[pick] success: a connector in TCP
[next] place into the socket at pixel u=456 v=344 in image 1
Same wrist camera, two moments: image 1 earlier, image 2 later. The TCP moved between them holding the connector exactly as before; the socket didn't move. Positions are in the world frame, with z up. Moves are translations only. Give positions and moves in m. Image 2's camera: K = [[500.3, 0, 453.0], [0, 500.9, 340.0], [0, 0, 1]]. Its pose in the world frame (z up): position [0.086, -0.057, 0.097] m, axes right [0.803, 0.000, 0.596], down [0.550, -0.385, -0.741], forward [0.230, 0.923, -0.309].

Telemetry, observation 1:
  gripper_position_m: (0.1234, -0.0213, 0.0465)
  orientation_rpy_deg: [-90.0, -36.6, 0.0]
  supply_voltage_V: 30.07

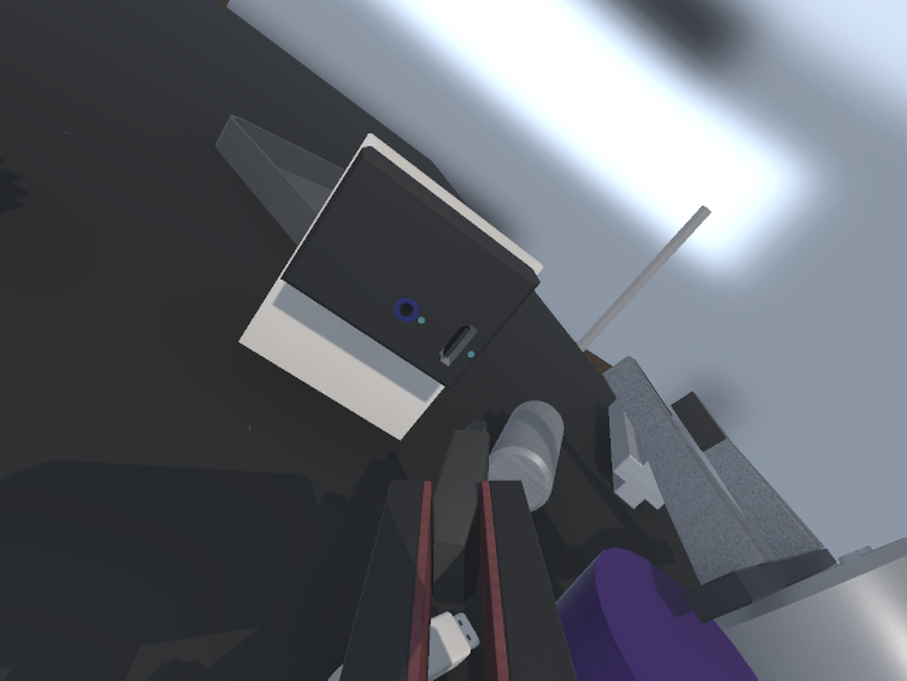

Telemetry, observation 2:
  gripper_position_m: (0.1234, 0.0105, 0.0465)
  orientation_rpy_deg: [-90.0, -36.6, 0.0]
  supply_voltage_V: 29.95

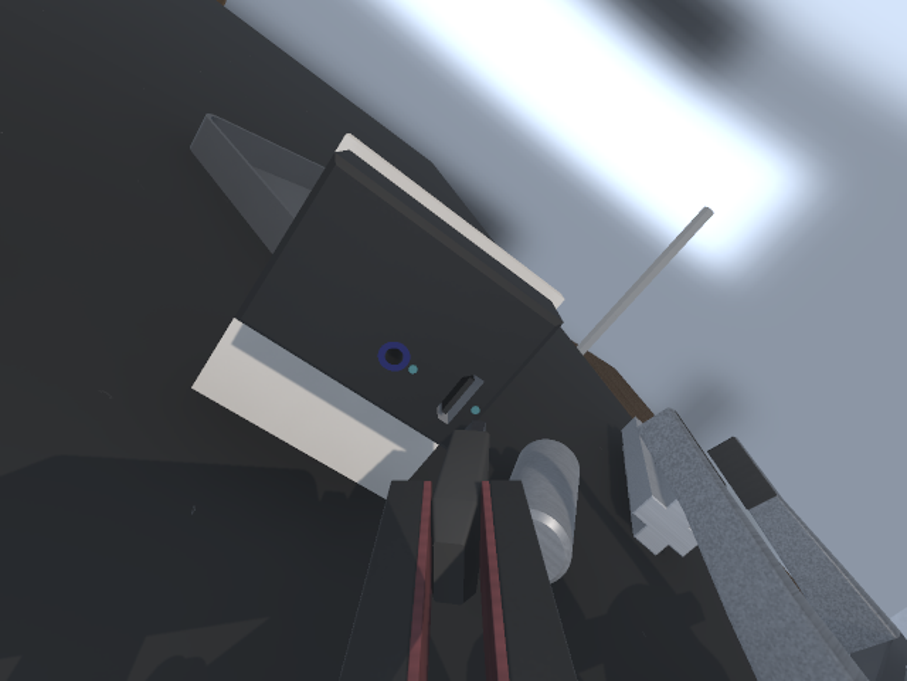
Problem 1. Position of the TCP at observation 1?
(0.1234, -0.0213, 0.0465)

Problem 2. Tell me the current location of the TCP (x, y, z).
(0.1234, 0.0105, 0.0465)
